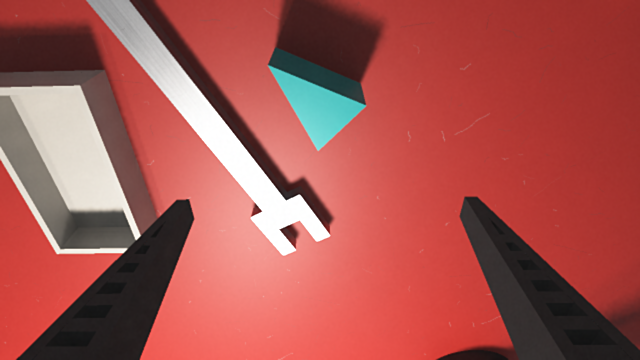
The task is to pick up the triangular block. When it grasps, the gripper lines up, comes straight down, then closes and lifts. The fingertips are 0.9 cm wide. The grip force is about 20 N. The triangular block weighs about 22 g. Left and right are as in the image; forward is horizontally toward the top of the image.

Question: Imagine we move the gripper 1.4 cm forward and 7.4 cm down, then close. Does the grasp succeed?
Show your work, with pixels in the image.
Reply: Open fingertips: (231, 92) and (420, 89)
Their height above the table: 2.4 cm
Way in: clear.
The fingers overlap it by 0.7 cm from their tips.
Width at the pads: 3.2 cm
Once gripped, the pads press on it about 20° from head-on.
Weight: about 22 g
Center of mass: (318, 97), 0.6 cm horizontally from the middle of where it's gripped
The pads can hold that.
Answer: Yes.

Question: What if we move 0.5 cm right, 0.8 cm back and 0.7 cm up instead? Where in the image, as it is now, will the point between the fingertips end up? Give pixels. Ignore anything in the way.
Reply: (339, 241)

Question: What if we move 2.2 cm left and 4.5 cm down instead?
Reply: (275, 144)

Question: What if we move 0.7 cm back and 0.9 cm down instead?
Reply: (325, 208)

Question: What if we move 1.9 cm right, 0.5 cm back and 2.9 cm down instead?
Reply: (371, 174)
